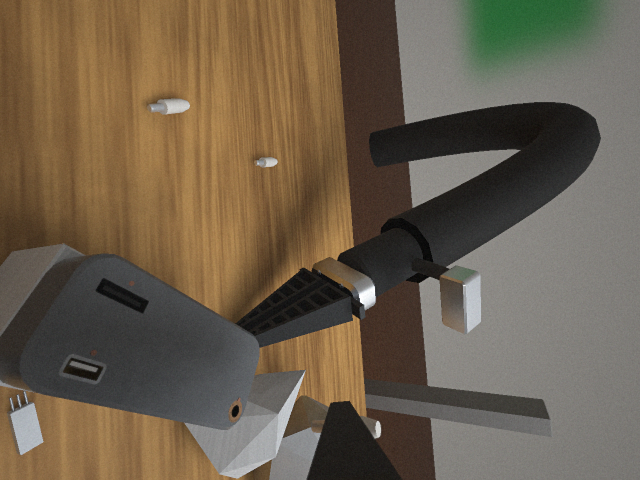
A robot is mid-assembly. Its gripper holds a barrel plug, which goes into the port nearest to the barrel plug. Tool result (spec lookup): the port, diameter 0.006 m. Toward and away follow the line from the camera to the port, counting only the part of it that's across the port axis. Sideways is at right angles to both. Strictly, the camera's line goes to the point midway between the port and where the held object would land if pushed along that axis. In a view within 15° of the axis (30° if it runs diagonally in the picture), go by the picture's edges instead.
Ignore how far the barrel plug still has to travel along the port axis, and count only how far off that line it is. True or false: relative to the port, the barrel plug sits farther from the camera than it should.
True

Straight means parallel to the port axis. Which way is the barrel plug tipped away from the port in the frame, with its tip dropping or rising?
dropping

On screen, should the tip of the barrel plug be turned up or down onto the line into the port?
up

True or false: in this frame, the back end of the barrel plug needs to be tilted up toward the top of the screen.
False

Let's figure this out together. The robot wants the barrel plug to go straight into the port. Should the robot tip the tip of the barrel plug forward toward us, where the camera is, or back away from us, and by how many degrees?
Forward toward us, 4 degrees.

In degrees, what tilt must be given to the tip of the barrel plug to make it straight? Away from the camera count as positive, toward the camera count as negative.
-4°

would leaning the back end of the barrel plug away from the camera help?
yes
